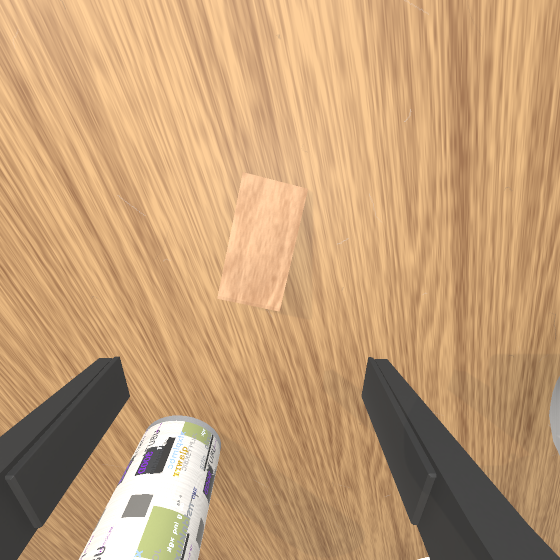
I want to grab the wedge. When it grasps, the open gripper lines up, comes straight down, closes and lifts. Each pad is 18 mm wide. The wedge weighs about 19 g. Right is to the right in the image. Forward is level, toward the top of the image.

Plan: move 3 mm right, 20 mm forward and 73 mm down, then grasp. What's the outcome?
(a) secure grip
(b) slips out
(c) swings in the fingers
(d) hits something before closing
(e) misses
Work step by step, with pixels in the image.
Open fingertips: (192, 259) and (333, 260)
Their height above the table: 11 mm
Way in: clear.
The fingers overlap it by 7 mm from their tips.
Width at the pads: 40 mm
Once gripped, the pads press on it about 25° from head-on.
Weight: about 19 g
Center of mass: (259, 256), 2 mm horizontally from the middle of where it's gripped
The pads can hold that.
Answer: a

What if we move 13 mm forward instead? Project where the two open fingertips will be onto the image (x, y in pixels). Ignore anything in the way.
(116, 344) and (369, 345)

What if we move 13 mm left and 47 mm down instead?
(151, 311) and (311, 312)

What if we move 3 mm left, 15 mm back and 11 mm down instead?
(140, 386) and (342, 387)

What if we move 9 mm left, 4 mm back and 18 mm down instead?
(130, 353) and (327, 354)
